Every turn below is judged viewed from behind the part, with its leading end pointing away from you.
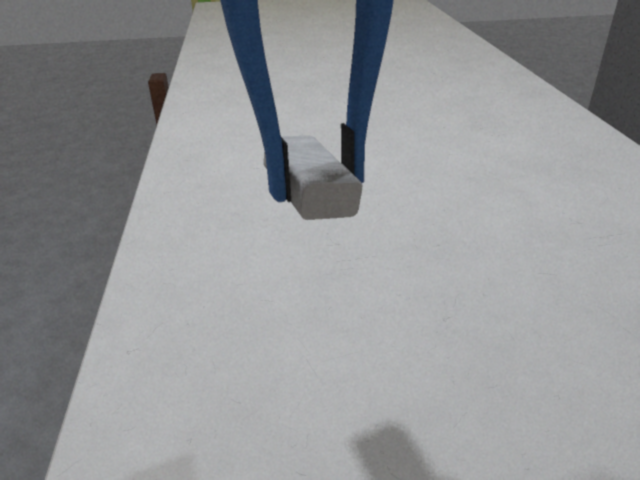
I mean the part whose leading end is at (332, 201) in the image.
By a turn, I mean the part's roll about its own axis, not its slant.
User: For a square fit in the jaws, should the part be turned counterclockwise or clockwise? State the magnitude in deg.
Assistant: Clockwise, 9.6°
